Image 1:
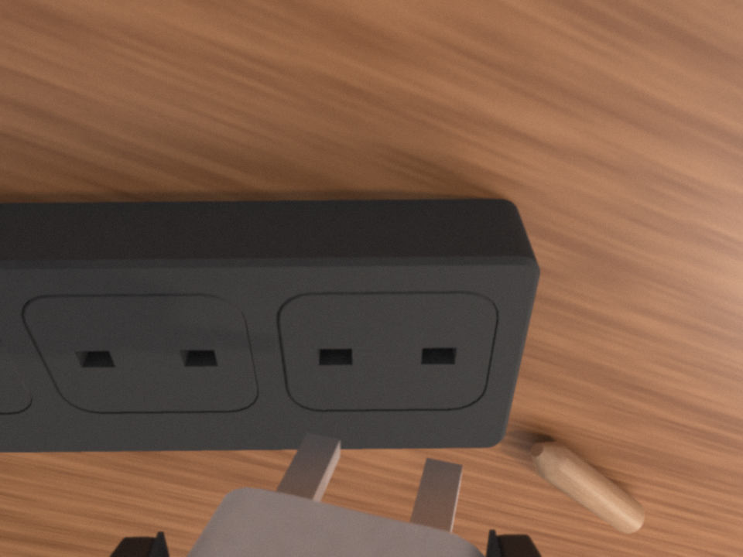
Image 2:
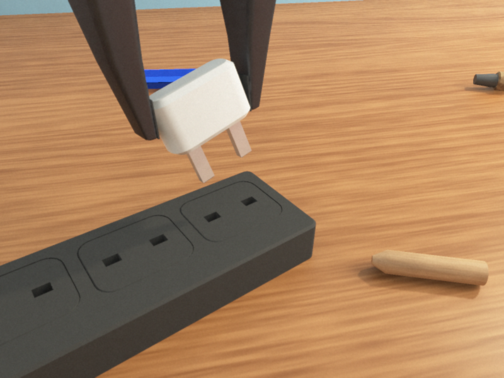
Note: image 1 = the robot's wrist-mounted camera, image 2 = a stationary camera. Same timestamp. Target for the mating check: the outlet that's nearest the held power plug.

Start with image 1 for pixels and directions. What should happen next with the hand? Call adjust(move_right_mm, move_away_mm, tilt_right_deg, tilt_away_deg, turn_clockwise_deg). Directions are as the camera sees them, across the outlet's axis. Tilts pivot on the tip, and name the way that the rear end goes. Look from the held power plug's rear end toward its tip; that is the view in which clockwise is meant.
adjust(1.4, 1.1, 15, 13, 0)

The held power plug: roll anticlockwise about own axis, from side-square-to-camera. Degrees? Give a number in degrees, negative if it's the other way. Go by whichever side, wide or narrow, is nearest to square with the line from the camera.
13
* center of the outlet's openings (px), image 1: x=386, y=356
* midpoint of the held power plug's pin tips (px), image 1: x=382, y=455
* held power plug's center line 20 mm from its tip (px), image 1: x=350, y=545
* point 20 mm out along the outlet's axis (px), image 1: x=390, y=434
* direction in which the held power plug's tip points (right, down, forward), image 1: [0.26, -0.43, 0.87]
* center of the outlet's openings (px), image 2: x=231, y=208
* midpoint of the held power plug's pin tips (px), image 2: x=226, y=166
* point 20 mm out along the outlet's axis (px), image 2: x=230, y=175
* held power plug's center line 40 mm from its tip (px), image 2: x=191, y=88
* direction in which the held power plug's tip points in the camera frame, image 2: [0.33, 0.78, 0.54]
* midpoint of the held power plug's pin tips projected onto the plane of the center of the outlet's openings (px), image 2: x=227, y=208
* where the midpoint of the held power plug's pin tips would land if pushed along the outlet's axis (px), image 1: x=380, y=353

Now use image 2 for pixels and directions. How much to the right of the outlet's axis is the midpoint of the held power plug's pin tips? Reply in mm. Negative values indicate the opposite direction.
-1.8
